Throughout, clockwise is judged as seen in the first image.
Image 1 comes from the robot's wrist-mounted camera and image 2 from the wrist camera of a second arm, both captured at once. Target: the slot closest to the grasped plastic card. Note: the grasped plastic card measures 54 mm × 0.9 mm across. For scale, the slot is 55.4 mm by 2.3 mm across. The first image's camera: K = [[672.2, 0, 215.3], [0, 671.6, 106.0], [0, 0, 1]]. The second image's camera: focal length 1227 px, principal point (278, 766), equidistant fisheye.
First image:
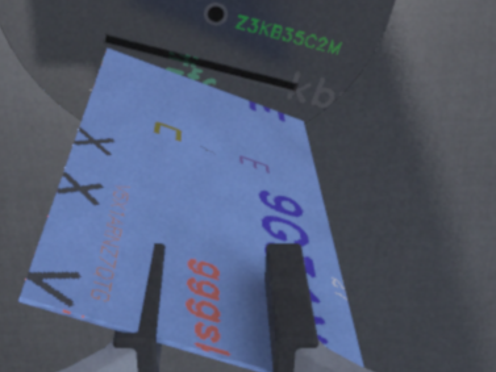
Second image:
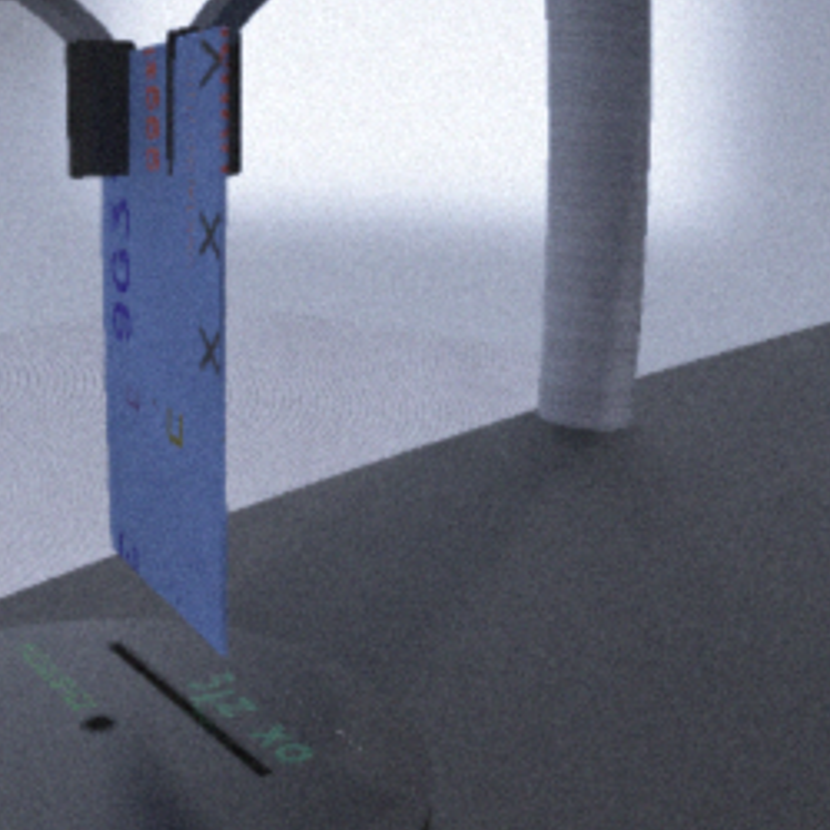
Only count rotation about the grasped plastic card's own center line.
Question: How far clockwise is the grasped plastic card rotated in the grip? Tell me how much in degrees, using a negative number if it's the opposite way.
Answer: +23
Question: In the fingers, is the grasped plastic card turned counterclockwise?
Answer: No
